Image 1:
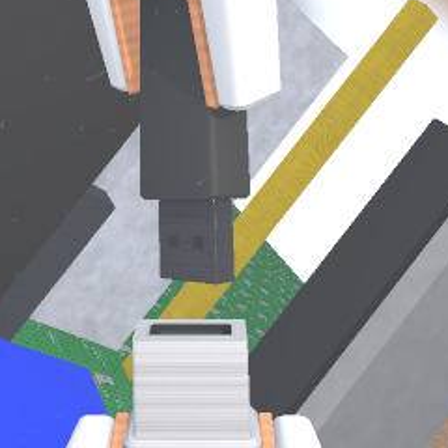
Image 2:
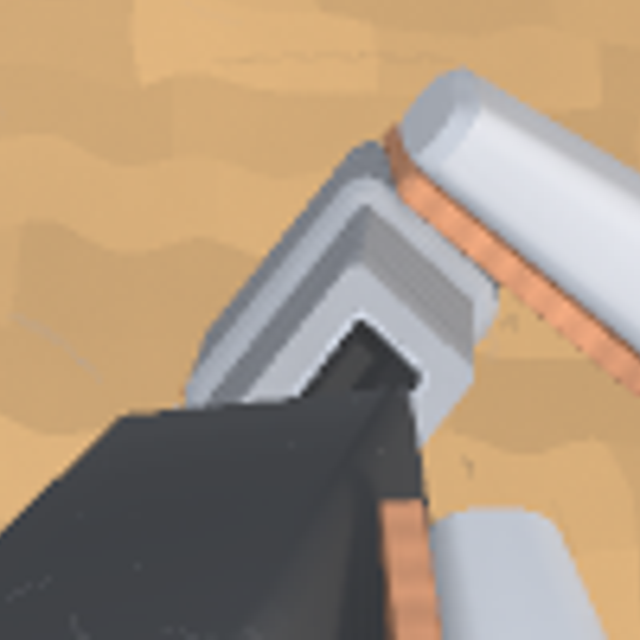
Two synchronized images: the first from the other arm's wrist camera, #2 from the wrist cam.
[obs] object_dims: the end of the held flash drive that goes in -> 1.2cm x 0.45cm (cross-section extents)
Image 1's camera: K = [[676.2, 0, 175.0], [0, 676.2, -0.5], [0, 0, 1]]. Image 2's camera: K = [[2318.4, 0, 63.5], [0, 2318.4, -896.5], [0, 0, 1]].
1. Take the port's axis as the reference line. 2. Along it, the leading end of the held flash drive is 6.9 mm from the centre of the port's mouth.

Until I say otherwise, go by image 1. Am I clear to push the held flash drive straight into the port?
No. Swing the held flash drive's tail end 8° to the near side, pivoting on its tip. Turn it 40° counterclockwise, as seen from its tail end. Move the held flash drive 1.1 mm left and 1.2 mm to the near side. Then guide it straight in.
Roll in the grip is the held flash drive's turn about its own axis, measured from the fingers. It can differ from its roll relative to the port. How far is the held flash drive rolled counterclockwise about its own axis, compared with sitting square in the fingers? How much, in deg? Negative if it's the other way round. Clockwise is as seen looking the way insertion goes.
7
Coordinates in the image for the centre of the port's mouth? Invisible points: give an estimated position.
(190, 329)
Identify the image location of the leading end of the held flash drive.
(196, 279)
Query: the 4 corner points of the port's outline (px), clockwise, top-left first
(151, 324), (230, 323), (231, 335), (148, 335)
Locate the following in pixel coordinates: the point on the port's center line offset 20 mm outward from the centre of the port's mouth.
(186, 194)
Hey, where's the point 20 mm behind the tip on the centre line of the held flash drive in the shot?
(193, 147)
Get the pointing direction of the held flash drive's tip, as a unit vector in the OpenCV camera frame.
[0.02, 0.96, -0.26]
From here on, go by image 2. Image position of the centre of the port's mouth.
(327, 428)
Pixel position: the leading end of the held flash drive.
(313, 441)
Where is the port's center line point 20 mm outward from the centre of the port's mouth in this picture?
(302, 571)
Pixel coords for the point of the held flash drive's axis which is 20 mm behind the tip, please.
(240, 548)
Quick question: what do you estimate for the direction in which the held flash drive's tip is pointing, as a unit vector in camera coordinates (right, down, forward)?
[0.28, 0.27, 0.92]
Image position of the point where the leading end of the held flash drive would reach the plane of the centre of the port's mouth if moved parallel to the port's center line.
(321, 398)
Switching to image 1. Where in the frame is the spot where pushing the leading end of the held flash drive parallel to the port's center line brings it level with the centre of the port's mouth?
(197, 326)
